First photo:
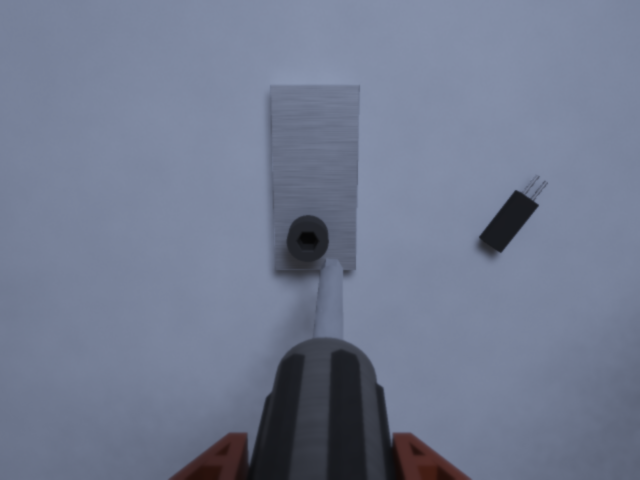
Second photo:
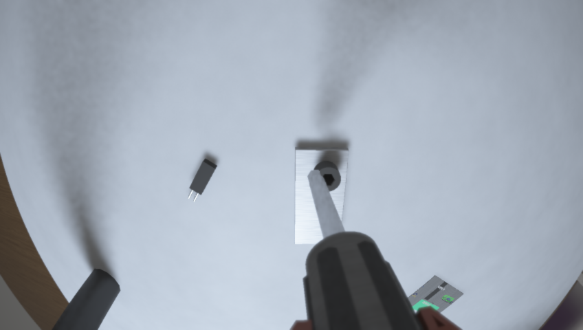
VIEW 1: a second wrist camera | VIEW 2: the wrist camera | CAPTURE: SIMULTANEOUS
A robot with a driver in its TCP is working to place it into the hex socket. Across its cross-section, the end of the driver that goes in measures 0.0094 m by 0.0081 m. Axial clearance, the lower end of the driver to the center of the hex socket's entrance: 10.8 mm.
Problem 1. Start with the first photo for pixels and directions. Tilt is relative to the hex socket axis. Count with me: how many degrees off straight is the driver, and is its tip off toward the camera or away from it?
2.5 degrees, toward the camera.
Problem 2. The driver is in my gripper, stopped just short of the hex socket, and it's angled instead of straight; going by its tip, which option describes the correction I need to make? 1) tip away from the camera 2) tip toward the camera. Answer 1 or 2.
1
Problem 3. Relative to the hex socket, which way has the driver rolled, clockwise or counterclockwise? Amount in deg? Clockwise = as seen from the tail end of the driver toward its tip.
0.0°
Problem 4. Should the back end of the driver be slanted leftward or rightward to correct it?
It should be slanted rightward.
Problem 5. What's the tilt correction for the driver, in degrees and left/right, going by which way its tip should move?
2.4° left
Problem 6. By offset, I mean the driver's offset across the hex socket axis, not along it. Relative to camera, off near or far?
Far
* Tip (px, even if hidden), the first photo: (331, 267)
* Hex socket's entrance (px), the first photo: (307, 241)
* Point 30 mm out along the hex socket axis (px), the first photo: (305, 263)
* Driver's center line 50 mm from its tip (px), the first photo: (328, 324)
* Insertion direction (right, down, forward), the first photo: [0.00, -0.27, 0.96]
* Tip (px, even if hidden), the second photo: (314, 175)
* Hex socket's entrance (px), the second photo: (327, 179)
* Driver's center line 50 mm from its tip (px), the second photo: (328, 216)
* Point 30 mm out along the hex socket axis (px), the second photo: (334, 201)
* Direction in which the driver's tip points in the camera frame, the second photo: [-0.04, -0.33, 0.94]
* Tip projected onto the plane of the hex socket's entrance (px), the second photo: (313, 169)
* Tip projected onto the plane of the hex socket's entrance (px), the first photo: (331, 259)
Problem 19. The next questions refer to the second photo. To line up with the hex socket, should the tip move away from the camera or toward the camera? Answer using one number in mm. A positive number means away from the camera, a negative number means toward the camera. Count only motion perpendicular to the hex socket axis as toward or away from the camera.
+10.6
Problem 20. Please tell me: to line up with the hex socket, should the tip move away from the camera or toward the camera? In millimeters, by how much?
Away, 10.6 mm
